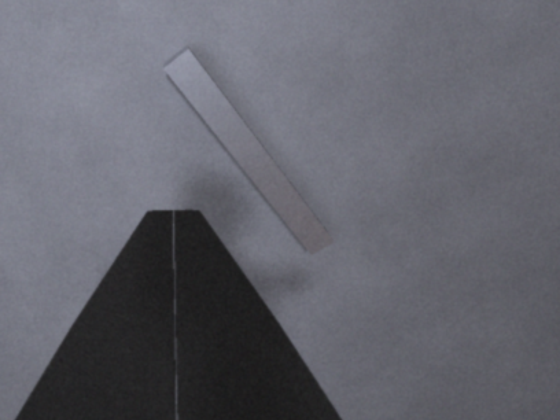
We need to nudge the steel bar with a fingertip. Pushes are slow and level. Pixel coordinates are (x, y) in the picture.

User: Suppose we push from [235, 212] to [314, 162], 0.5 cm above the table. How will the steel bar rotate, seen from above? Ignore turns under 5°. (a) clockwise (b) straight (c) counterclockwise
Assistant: c
